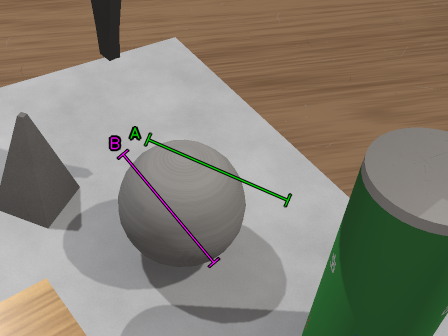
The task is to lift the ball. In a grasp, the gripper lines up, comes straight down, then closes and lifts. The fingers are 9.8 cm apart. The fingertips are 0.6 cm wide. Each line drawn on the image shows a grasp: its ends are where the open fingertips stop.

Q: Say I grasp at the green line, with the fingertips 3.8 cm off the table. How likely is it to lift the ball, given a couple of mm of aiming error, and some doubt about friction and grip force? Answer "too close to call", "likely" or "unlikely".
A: unlikely
